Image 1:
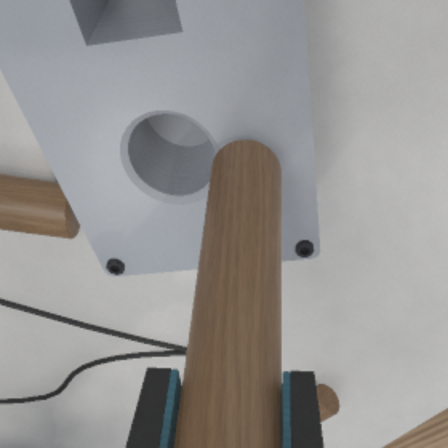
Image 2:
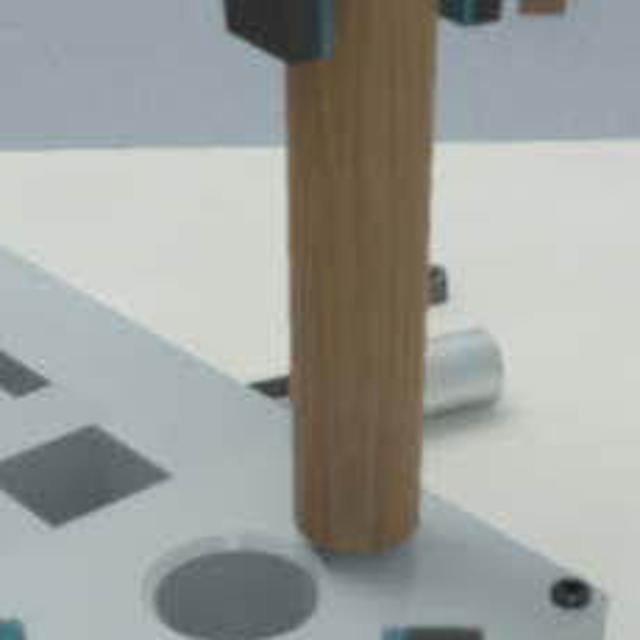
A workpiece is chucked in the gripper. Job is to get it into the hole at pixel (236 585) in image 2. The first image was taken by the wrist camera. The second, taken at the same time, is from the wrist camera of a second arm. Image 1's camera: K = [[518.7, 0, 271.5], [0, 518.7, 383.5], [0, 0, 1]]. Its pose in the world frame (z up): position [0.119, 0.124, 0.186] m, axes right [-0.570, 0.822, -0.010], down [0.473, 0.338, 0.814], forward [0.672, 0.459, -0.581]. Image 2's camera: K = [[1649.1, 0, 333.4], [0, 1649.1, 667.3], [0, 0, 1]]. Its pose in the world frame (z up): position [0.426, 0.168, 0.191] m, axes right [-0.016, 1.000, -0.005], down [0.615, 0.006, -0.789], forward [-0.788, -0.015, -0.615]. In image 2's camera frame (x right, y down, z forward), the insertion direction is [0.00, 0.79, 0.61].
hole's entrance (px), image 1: (171, 161)
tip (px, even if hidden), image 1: (246, 170)
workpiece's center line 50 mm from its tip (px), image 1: (238, 289)
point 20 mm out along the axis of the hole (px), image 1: (162, 201)
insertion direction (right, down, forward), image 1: [0.01, -0.81, 0.58]
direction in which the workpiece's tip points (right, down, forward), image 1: [0.01, -0.82, 0.58]
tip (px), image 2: (356, 522)
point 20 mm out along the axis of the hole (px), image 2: (230, 478)
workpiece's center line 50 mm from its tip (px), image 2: (358, 234)
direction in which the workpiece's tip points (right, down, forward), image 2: [0.00, 0.79, 0.62]
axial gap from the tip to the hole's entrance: 4 mm
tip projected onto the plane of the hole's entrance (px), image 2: (356, 542)
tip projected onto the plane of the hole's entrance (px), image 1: (247, 163)
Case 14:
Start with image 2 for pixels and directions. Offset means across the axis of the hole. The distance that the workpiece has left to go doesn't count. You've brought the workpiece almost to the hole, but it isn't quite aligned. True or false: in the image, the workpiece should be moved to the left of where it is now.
True
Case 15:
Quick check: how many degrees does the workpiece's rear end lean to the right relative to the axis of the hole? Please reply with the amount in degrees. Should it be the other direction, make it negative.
0
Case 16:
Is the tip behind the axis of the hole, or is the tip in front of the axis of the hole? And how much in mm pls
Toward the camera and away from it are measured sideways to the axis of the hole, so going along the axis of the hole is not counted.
behind, 12 mm
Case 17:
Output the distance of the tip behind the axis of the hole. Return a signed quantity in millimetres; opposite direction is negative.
+12
